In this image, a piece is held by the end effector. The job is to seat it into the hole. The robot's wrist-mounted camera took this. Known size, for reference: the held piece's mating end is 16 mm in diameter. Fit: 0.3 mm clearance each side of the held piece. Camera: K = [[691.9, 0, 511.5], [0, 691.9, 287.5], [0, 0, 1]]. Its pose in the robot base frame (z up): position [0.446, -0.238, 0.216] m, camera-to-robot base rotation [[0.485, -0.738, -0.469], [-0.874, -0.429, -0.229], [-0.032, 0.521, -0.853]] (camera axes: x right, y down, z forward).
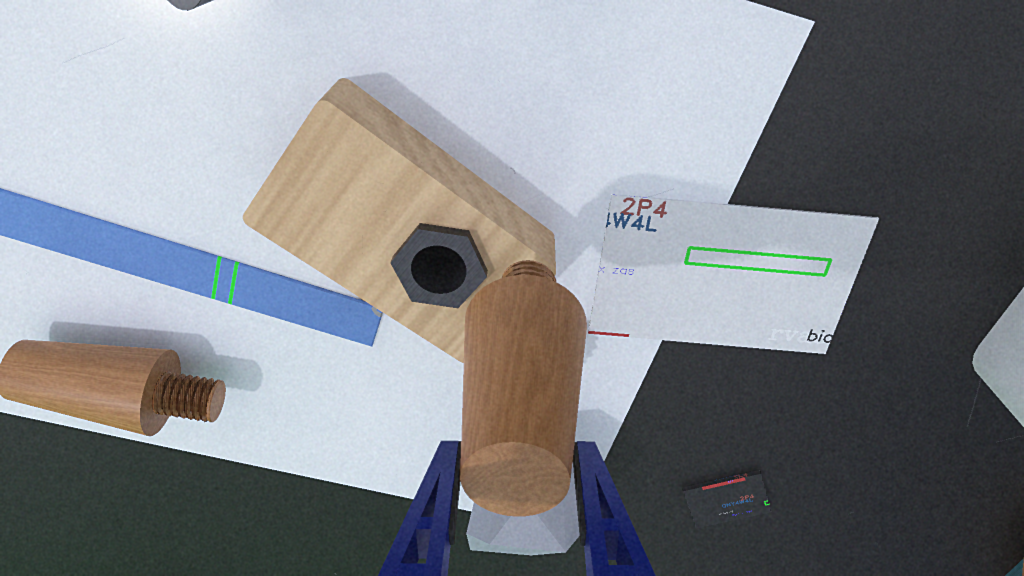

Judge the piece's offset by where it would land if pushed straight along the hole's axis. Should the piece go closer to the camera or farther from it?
Farther
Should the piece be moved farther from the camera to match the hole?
Yes
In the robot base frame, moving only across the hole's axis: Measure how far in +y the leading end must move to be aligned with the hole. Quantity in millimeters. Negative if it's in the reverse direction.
21.9
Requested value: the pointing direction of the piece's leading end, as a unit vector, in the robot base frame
[0.05, 0.00, -1.00]
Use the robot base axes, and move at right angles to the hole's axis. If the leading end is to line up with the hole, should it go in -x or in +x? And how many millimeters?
-x, 15.8 mm
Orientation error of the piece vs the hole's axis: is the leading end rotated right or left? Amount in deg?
Right, 1.1°
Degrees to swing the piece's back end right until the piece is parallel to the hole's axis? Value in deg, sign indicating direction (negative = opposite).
1.1
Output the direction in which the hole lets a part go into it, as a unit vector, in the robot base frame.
[0.00, 0.00, -1.00]
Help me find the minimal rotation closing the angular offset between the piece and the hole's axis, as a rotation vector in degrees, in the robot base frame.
[0, 3, 0]
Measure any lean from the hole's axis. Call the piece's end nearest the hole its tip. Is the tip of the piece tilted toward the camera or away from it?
toward
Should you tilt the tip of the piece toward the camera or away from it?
away
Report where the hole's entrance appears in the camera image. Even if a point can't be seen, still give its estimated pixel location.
[438, 270]
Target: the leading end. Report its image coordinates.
[528, 282]
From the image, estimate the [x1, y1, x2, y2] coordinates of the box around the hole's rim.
[410, 245, 466, 293]
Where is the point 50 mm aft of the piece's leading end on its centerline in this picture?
[519, 408]
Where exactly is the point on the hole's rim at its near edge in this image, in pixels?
[441, 245]
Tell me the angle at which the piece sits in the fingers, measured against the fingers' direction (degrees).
5.4°
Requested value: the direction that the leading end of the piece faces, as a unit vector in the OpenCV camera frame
[0.06, -0.56, 0.83]
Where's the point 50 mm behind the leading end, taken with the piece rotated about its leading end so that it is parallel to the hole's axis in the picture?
[525, 400]
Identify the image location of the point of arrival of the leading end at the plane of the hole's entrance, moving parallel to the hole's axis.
[529, 262]
